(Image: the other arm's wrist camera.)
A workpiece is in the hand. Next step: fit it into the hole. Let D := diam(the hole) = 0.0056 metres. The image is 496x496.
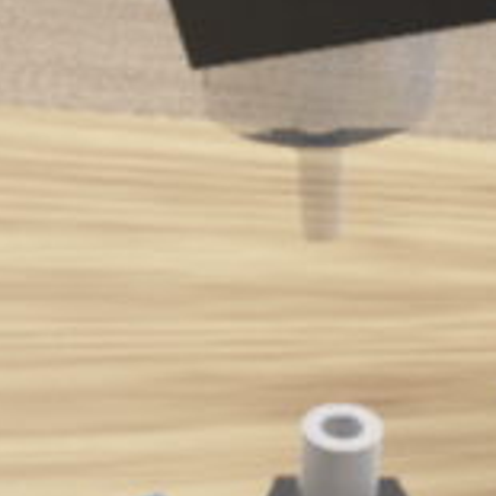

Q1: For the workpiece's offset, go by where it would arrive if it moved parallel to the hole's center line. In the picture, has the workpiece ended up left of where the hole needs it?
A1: Yes

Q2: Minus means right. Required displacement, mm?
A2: -3.9 mm

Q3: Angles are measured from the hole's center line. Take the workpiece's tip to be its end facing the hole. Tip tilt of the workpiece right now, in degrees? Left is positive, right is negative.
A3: -3.1°

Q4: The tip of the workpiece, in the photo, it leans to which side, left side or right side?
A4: right

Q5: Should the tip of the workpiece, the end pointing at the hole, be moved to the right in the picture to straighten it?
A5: No

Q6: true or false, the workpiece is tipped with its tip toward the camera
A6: false

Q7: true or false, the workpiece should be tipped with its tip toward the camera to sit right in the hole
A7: true
